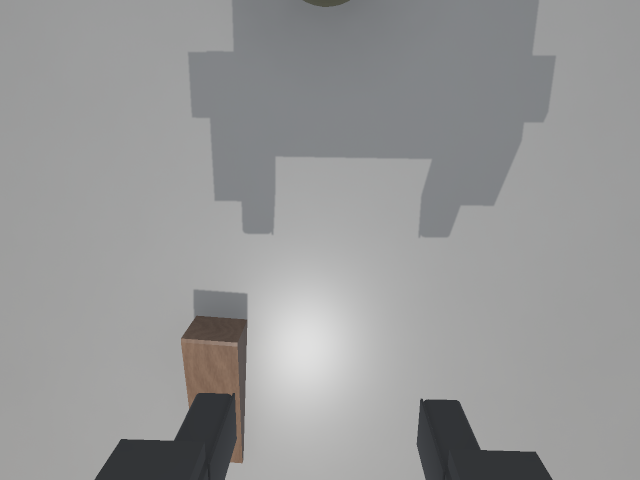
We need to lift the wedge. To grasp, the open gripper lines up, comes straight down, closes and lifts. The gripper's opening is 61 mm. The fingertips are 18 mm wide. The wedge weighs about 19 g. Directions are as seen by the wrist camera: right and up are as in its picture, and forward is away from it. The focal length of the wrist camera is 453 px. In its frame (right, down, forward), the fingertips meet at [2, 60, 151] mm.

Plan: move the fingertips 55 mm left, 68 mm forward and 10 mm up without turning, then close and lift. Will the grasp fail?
No

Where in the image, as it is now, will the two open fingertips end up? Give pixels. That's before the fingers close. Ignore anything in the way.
[148, 341] and [273, 344]

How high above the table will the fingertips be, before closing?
14 mm

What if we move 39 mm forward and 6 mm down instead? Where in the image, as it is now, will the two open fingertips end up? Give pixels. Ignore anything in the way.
[252, 395] and [397, 399]

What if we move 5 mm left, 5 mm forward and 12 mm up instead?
[224, 374] and [400, 379]

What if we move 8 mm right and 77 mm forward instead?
[280, 356] and [401, 360]
